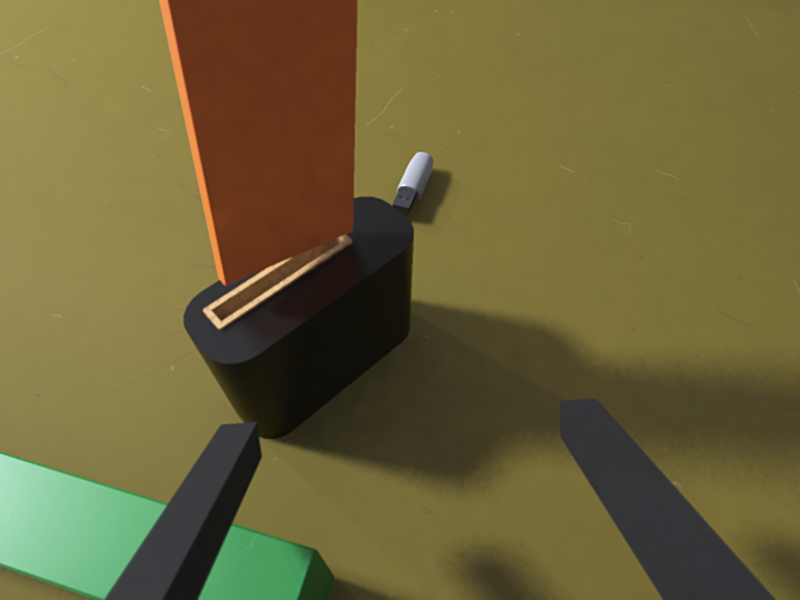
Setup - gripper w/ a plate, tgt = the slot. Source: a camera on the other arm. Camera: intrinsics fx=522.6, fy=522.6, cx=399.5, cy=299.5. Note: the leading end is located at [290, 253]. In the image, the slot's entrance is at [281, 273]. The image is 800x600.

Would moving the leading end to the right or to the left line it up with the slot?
left
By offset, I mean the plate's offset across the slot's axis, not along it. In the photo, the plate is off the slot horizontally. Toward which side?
The right side
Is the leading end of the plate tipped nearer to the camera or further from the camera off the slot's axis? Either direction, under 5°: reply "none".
nearer
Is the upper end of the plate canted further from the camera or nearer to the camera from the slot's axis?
further
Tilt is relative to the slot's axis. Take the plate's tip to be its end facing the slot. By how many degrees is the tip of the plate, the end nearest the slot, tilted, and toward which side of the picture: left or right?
7° to the left
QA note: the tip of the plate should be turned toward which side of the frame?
Right
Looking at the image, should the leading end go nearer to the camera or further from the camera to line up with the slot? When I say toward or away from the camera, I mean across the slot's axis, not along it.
nearer
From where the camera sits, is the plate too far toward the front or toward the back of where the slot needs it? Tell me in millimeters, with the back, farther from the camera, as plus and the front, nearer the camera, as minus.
+2.0 mm
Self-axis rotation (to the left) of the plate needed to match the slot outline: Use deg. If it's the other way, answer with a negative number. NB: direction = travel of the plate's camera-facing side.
-2
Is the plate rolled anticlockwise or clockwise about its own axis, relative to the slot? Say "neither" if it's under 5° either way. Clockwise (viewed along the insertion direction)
neither
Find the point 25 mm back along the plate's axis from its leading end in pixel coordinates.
[284, 178]
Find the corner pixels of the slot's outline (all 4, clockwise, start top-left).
[210, 310], [333, 230], [344, 239], [221, 321]
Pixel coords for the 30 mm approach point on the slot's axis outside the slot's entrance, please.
[259, 199]
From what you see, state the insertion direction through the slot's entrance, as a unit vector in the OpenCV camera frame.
[-0.01, 0.58, 0.82]
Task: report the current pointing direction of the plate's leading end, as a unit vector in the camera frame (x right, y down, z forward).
[-0.08, 0.72, 0.69]
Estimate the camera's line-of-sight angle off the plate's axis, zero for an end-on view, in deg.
51
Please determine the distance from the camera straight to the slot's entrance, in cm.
16.0 cm
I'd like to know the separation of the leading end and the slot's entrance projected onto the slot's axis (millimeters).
5.3
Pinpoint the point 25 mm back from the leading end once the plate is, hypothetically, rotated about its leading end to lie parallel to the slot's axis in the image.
[274, 189]
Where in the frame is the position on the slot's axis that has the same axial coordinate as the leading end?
[277, 261]
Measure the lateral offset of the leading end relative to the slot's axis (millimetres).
4.5
